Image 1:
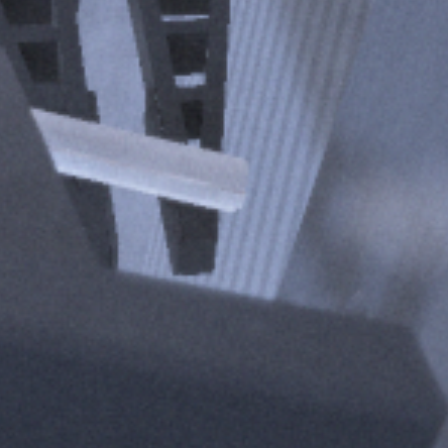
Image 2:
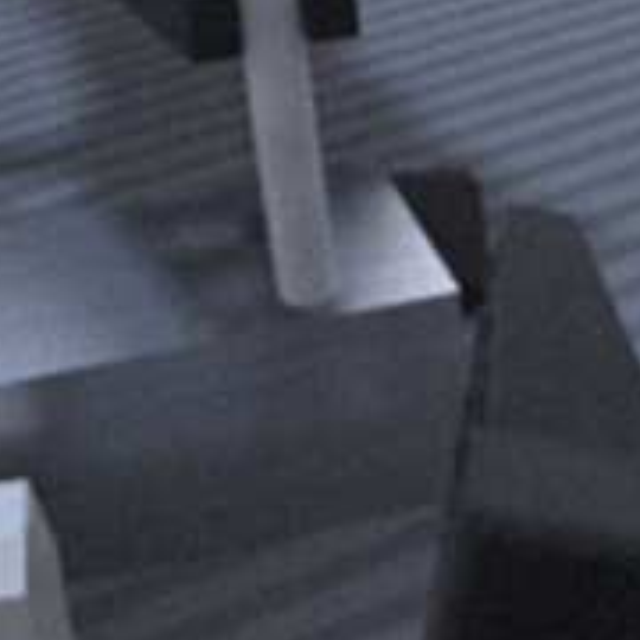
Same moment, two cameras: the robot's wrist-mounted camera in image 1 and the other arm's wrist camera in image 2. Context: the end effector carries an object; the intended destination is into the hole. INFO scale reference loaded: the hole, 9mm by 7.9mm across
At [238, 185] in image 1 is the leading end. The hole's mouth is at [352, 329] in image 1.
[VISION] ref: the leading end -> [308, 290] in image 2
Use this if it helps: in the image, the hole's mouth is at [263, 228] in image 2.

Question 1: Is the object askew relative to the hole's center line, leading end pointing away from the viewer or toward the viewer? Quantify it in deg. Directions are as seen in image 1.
away, 0.8°

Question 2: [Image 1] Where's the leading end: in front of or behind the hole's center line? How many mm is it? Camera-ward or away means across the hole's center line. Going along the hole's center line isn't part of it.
behind, 28.8 mm

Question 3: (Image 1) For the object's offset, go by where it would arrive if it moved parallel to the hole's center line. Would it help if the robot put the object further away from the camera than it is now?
No

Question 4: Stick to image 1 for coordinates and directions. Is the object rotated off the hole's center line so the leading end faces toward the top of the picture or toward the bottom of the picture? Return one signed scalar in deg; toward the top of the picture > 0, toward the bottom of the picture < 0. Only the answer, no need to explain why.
-1.9
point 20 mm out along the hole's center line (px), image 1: [172, 293]
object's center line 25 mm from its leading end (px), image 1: [49, 141]
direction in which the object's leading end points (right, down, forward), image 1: [0.97, 0.23, 0.06]
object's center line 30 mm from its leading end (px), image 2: [276, 65]
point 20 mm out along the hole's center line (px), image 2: [248, 98]
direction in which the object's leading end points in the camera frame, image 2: [0.06, 0.86, 0.50]
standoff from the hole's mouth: 7.6 mm
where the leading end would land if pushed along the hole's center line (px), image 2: [314, 343]
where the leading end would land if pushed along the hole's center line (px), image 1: [294, 197]
